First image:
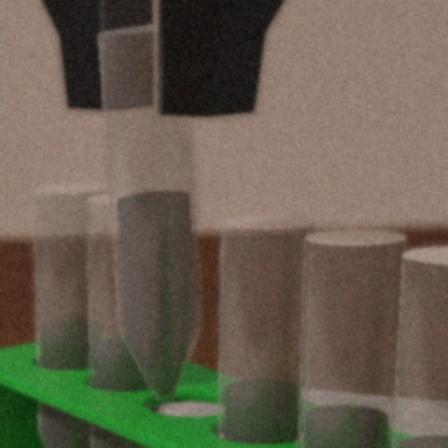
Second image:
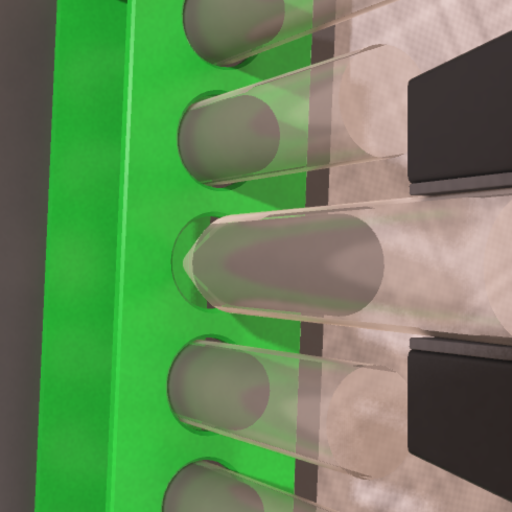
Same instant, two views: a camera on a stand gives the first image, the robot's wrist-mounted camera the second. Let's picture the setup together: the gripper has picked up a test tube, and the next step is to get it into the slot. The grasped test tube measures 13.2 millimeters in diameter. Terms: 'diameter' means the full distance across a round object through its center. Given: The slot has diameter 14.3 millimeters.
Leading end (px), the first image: (165, 397)
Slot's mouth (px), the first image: (189, 403)
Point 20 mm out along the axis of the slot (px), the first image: (191, 283)
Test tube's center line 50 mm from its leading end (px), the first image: (145, 81)
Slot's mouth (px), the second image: (215, 262)
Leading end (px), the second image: (192, 263)
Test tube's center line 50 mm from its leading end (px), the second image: (473, 266)
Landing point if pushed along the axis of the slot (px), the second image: (185, 263)
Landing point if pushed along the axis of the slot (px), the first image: (165, 409)

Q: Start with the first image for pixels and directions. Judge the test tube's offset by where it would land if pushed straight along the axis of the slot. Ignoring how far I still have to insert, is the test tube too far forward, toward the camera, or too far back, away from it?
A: It's too far forward.

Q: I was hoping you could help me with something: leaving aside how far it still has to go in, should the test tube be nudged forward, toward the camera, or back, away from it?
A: back

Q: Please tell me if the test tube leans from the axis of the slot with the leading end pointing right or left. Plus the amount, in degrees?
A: Right, 3°

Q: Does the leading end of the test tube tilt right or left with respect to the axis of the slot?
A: Right

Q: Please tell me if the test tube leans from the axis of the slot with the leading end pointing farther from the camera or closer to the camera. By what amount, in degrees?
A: Farther, 3°

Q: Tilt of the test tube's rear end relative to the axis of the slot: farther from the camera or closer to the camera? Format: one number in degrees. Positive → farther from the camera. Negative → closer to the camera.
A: -3

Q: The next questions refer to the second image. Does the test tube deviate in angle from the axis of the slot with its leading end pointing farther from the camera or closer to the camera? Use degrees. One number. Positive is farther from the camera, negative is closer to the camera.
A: 5

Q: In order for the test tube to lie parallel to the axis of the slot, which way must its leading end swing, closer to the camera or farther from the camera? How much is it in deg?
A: Closer, 5°

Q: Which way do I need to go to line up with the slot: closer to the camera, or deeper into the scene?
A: Deeper into the scene.

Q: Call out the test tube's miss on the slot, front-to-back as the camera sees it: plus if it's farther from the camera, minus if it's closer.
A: -5.3 mm
